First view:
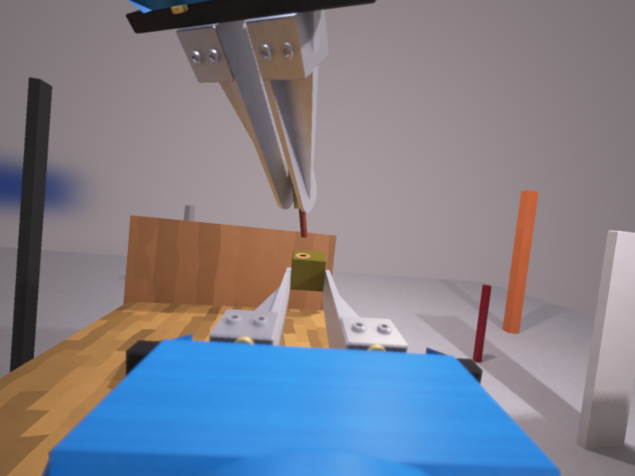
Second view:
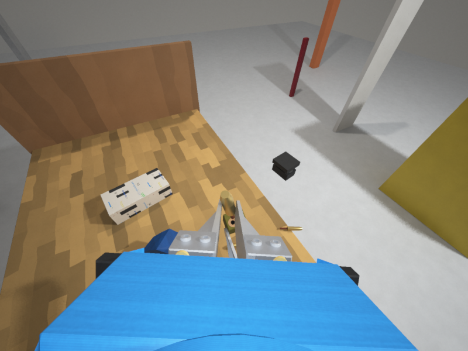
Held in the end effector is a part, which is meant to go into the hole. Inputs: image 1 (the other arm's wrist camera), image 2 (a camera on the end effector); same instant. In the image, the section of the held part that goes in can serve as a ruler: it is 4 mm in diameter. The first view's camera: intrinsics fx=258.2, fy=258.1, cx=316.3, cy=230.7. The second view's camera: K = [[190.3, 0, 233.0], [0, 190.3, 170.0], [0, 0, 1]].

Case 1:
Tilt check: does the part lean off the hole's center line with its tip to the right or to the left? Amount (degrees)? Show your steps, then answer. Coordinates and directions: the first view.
Tip at (304, 237)
10 mm back along its center line: (303, 221)
If it were straight, that would be at (305, 221)
The difference has a component of 2.5 px to the left
At about 1.66 px/mm, that's 2.5 / 1.66 = 1.5 mm
Its rear end leans asin(1.5 / 10) = 9° that way, so its tip points to the right
=> Right, 9 deg
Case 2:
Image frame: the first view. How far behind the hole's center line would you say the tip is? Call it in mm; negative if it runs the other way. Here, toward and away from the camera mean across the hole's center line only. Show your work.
The first view: tip at (304, 237), hole at (302, 255)
The second view: tip at (232, 217), hole at (232, 222)
Let g be the gap along the axis, d the offset away from the first view's camera, and s the offset to the right in the first view
s ≈ -0.1 mm
In the first view it looks 11.3 mm out along the axis: 0.94 g + 0.34 d = 11.3
In the second view it looks 4.7 mm out along the axis: 0.26 g + 0.8 d + 0.54 s = 4.7
Solving: g = 11.2 mm, d = 2.3 mm
=> 2.3
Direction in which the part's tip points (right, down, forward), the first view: [0.07, 0.98, 0.19]
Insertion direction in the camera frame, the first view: [-0.09, 0.97, 0.25]
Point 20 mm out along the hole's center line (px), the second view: (234, 216)
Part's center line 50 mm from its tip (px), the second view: (225, 196)
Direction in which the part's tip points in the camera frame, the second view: [0.10, 0.51, 0.86]
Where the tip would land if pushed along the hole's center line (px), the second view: (231, 220)
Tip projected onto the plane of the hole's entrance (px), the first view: (302, 254)
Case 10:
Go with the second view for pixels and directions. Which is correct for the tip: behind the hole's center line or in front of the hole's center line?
Behind
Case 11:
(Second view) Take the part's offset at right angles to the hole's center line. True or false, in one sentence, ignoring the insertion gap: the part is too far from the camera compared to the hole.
True, it is too far from the camera.
